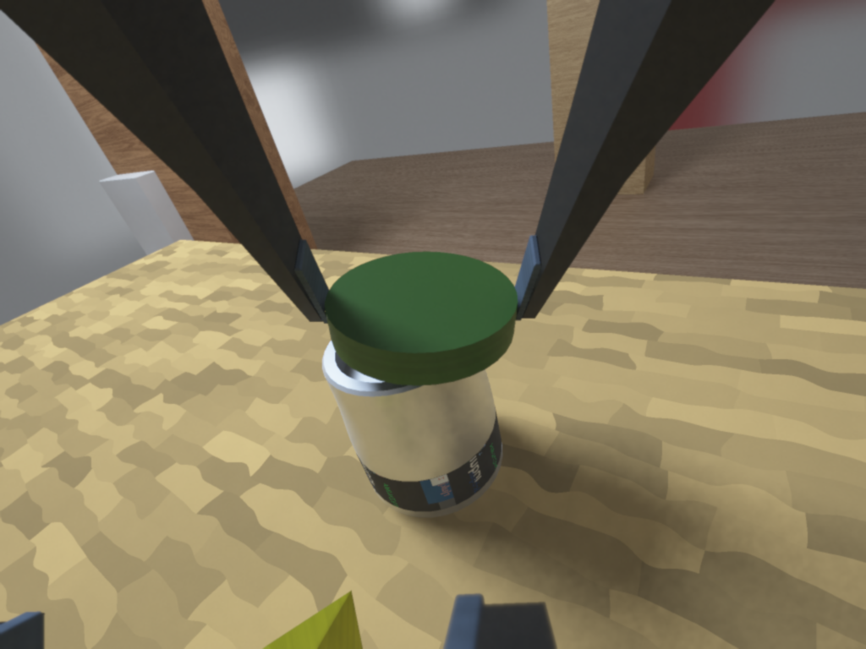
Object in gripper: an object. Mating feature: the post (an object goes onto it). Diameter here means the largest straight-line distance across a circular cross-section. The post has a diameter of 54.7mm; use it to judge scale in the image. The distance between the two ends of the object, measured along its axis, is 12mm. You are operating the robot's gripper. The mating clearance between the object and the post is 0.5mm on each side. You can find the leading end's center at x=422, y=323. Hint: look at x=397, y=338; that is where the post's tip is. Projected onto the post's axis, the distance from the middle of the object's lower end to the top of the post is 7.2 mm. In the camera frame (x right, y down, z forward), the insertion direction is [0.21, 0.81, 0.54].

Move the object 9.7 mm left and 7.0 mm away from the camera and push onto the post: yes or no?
No. Tilt the object's back end 10.6 degrees left and 3.9 degrees away from the camera, pivoting on its leading end. Then make that move, and slide it straight on.
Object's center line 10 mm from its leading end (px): x=421, y=297
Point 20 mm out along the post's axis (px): x=380, y=288
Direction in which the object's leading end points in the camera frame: [0.02, 0.82, 0.58]
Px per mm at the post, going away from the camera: 1.6
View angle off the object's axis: 54.8 degrees
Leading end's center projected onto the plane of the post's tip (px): x=427, y=340
